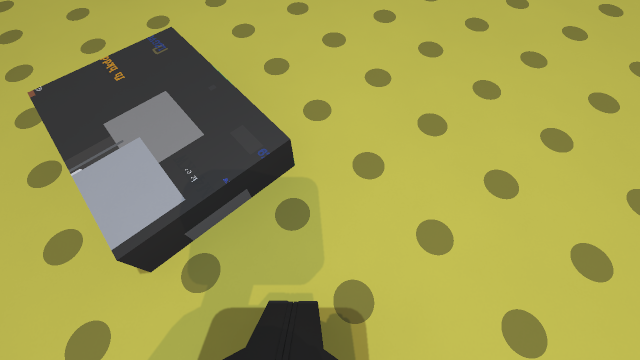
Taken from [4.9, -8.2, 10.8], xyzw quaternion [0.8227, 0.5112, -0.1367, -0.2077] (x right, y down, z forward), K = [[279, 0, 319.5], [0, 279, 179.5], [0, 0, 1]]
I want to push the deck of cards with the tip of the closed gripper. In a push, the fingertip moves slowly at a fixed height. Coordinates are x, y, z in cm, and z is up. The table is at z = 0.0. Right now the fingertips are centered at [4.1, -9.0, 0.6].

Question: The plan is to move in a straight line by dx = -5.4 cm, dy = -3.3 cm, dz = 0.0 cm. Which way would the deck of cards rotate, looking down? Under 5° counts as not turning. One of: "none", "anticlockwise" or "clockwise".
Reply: clockwise

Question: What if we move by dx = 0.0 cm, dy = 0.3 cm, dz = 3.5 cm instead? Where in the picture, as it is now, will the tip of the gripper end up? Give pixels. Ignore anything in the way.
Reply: [290, 310]

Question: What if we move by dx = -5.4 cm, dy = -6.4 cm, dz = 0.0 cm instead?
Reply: [73, 261]
